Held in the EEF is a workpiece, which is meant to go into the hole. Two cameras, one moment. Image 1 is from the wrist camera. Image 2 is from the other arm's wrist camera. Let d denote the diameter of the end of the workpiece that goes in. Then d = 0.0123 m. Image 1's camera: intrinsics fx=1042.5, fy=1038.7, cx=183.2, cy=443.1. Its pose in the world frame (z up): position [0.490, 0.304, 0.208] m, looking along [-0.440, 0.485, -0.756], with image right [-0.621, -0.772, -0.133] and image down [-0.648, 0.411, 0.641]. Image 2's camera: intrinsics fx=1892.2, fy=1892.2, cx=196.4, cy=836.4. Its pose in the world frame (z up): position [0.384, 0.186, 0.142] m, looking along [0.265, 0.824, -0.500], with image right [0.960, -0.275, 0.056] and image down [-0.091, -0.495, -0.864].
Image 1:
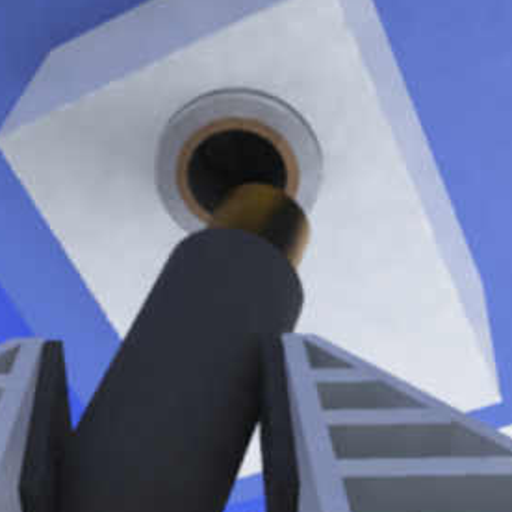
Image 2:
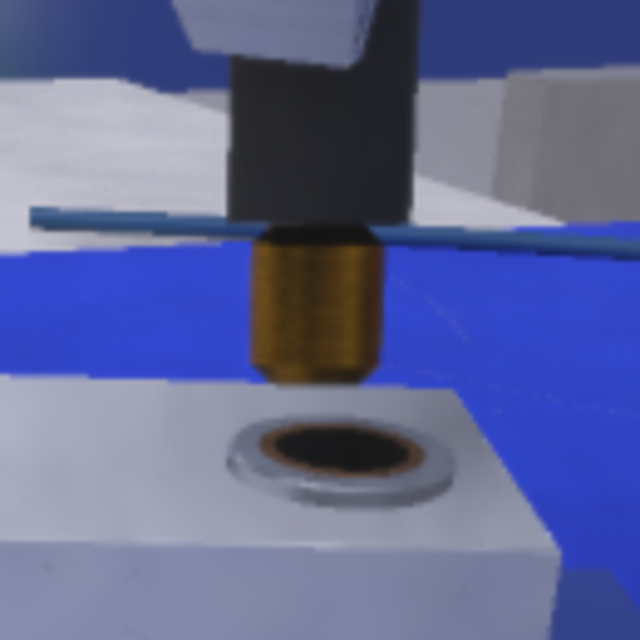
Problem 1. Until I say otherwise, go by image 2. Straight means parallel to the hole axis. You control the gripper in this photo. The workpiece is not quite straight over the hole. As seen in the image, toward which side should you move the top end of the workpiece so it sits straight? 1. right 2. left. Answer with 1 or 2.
1

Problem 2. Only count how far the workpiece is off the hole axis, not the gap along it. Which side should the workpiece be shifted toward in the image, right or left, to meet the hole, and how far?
Right, 3.2 mm

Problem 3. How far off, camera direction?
3.5 mm too close to the camera.

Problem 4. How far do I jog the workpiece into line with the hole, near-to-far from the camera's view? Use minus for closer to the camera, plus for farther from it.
+3.5 mm

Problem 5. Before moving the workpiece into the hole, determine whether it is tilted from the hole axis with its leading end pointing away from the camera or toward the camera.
toward

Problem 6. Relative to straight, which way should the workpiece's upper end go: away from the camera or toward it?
Its upper end should go toward the camera.

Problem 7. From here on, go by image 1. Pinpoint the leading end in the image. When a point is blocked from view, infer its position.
[265, 219]

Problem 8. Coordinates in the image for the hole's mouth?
[236, 176]

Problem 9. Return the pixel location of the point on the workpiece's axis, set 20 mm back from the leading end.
[218, 320]

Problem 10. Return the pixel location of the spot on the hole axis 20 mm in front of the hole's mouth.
[220, 255]

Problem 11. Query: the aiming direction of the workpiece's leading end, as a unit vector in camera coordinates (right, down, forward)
[0.31, -0.70, 0.64]

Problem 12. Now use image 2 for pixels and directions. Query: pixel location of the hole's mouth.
[342, 449]

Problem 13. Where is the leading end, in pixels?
[314, 383]

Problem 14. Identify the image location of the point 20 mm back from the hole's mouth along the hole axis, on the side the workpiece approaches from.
[363, 234]

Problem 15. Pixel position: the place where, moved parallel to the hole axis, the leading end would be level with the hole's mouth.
[307, 458]

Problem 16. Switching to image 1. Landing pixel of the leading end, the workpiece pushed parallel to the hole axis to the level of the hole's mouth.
[269, 192]
